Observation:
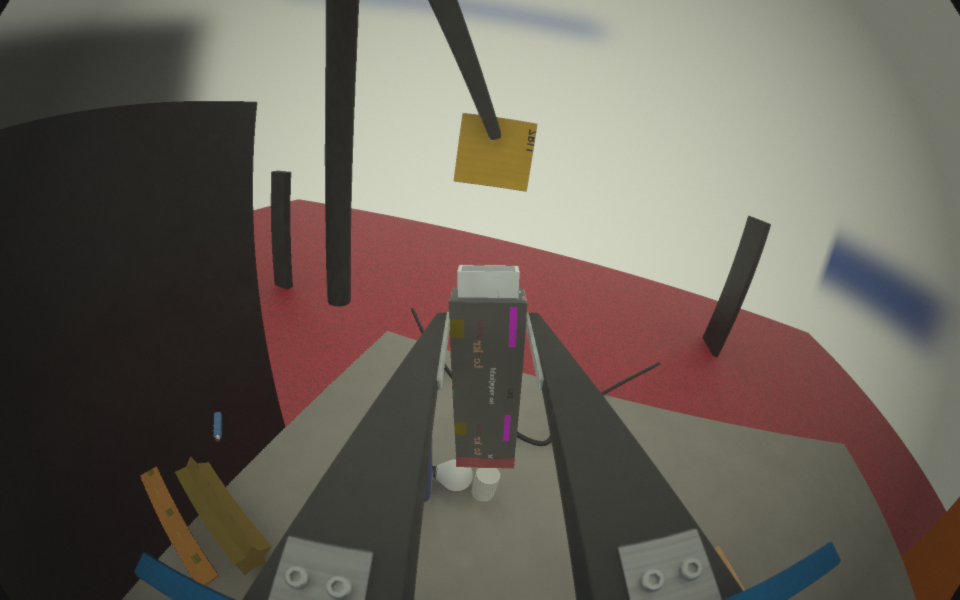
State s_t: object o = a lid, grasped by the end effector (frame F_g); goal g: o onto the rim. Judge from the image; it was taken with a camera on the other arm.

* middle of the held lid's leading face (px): (490, 185)
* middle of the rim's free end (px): (488, 268)
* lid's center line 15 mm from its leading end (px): (495, 145)
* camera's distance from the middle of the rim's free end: 12.6 cm
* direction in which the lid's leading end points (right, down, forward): [-0.14, 0.91, 0.39]
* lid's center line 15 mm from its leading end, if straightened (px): (490, 145)
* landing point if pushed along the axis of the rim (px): (489, 260)
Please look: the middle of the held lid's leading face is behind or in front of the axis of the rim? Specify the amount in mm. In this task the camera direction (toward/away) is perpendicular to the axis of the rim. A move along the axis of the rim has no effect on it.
9.8 mm behind
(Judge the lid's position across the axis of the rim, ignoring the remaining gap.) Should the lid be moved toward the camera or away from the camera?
toward the camera
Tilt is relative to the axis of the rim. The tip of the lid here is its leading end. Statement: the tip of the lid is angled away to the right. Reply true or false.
false
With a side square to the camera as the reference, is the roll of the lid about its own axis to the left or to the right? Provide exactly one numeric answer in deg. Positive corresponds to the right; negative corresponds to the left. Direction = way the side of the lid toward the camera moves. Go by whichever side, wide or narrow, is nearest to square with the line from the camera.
1.1
